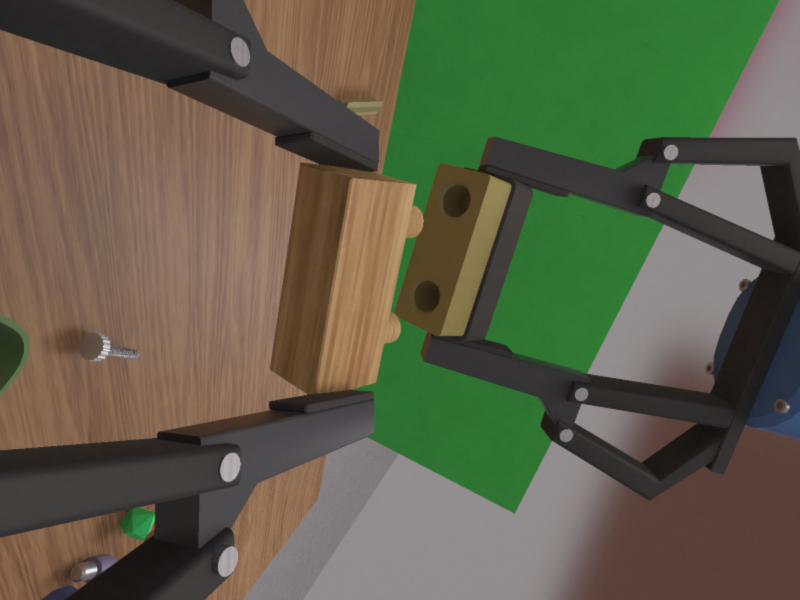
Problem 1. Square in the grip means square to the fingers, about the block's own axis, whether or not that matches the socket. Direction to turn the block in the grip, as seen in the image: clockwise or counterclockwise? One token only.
counterclockwise
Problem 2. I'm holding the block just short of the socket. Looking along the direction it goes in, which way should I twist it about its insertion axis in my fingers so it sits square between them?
Counterclockwise
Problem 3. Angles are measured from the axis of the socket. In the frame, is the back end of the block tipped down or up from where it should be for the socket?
down
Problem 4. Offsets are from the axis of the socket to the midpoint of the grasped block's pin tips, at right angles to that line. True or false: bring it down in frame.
False
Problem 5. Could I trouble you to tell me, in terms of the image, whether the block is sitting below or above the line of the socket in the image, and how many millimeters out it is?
Below, 9.1 mm
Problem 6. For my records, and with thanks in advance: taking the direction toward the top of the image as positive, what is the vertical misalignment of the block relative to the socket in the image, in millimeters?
-9.1 mm
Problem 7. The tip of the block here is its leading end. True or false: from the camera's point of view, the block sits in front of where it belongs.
True
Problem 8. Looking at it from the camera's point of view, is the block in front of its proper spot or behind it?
front
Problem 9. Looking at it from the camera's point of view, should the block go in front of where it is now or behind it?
behind
